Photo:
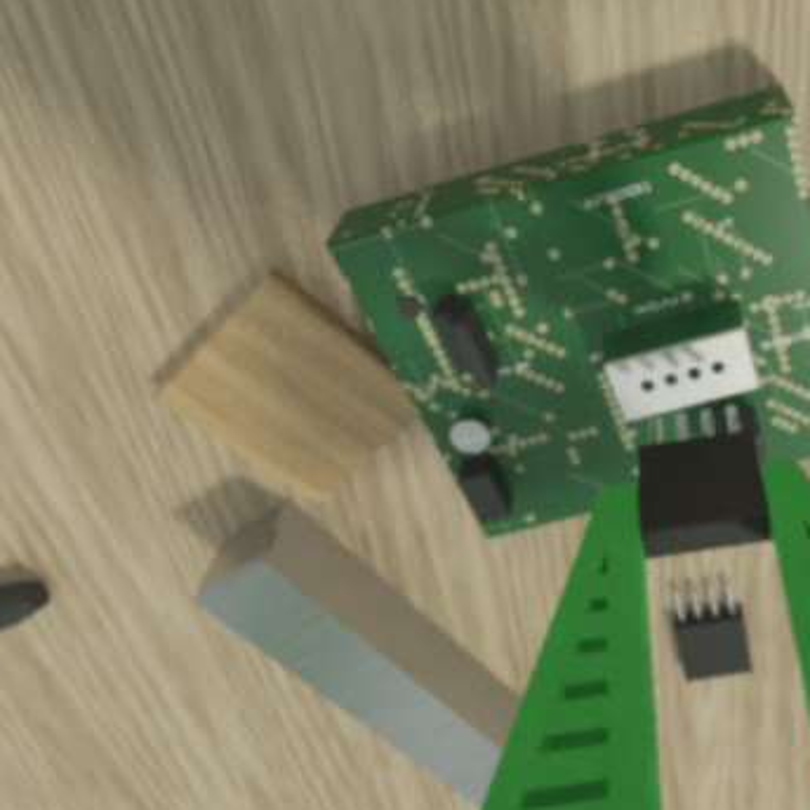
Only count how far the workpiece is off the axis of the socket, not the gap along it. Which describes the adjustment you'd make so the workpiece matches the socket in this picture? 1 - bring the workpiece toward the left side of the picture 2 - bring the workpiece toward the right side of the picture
1

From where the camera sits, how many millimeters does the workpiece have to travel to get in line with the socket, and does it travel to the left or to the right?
1 mm, to the left

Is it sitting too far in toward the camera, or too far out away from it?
Too far out away from it

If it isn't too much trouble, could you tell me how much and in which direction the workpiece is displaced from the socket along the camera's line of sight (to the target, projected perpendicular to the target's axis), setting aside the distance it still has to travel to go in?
1 mm away from the camera

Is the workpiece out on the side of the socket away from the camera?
Yes

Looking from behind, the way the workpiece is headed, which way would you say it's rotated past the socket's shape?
Clockwise.

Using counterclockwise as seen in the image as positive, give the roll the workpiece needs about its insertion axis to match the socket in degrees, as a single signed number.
7

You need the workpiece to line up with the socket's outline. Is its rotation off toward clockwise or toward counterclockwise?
It's off toward clockwise.
